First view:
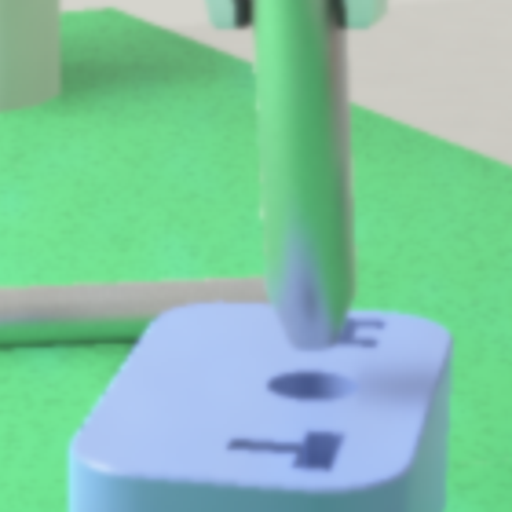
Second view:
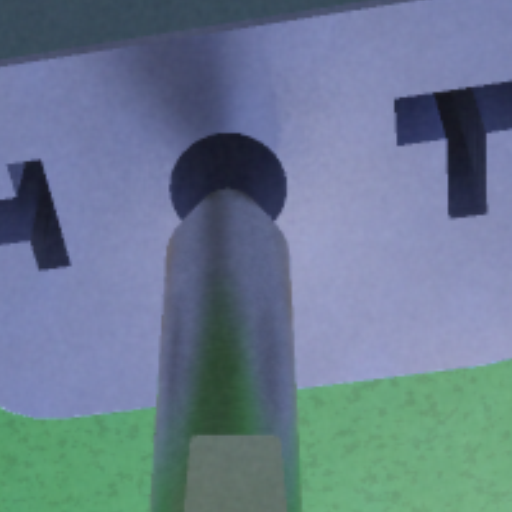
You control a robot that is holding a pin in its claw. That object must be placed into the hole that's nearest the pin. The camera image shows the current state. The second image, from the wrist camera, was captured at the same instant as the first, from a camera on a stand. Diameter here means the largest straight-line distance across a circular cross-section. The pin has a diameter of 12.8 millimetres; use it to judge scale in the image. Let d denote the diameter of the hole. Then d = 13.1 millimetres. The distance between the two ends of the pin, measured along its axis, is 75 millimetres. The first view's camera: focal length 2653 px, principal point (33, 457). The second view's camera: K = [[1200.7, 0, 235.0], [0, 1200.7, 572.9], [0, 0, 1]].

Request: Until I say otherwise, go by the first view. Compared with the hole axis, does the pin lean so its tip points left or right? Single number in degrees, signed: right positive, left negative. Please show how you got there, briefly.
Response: Tip at (314, 344)
30 mm back along its center line: (304, 136)
If it were straight, that would be at (320, 137)
The difference has a component of 15.3 px left
At about 7.26 px/mm, that's 15.3 / 7.26 = 2.1 mm
Its rear end leans asin(2.1 / 30) = 4° that way, so its tip points right
=> 4
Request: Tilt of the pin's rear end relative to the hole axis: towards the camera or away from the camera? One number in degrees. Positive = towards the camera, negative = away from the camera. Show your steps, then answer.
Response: Tip at (314, 344)
30 mm back along its center line: (304, 136)
If it were straight, that would be at (320, 137)
The difference has a component of 1.2 px away from the camera
At about 1.71 px/mm, that's 1.2 / 1.71 = 0.7 mm
Its rear end leans asin(0.7 / 30) = 1° that way, so its tip points towards the camera
=> -1
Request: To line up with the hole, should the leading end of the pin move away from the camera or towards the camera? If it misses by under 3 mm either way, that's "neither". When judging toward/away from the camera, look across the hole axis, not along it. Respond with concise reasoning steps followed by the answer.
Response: The first view: tip at (314, 344), hole at (312, 385)
The second view: tip at (228, 217), hole at (228, 189)
Let g be the gap along the axis, d the offset away from the first view's camera, and s the offset to the right in the first view
s ≈ 0.1 mm
In the first view it looks 5.9 mm out along the axis: 0.95 g + 0.32 d = 5.9
In the second view it looks 0.0 mm across the axis (right is positive): -0.96 d - 0.29 s = 0.0
Solving: g = 6.2 mm, d = 0.0 mm
=> neither
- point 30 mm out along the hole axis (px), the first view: (318, 181)
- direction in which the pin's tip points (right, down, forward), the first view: [0.08, 0.94, 0.32]
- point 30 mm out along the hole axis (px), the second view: (227, 345)
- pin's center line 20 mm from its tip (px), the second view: (227, 334)
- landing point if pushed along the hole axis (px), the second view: (228, 188)
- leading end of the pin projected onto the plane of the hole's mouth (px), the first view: (312, 385)
